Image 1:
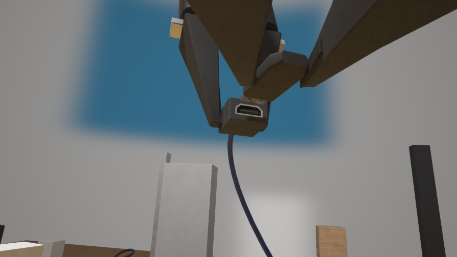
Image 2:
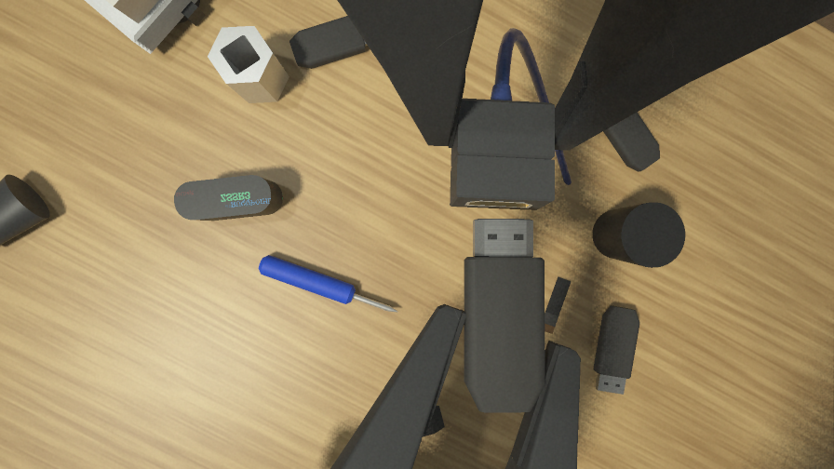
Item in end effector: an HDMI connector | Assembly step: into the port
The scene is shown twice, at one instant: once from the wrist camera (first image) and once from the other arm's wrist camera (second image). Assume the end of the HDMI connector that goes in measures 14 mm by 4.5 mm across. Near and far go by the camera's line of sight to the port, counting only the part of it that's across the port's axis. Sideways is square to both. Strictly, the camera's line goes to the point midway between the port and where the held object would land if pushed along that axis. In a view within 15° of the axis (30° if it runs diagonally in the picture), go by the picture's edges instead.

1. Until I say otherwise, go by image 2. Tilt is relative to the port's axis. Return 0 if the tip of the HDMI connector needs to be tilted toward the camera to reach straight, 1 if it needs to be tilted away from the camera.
1
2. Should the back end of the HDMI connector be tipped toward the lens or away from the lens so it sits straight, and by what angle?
Toward the lens, 4°
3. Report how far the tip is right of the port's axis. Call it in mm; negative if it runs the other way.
1
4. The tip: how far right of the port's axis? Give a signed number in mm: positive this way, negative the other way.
1
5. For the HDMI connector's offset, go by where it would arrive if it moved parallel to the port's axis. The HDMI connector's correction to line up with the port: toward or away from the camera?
Away
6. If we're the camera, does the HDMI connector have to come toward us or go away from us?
away from us
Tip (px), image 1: [251, 99]
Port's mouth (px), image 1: [249, 110]
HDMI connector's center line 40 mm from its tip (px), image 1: [289, 63]
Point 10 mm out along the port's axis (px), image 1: [255, 102]
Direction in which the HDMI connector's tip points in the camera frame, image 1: [-0.32, 0.28, 0.90]
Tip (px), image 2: [503, 219]
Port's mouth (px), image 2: [499, 204]
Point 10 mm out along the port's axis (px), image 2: [498, 244]
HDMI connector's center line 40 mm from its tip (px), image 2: [503, 389]
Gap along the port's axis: 5 mm
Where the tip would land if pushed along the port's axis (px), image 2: [503, 200]
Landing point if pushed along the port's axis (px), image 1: [249, 102]
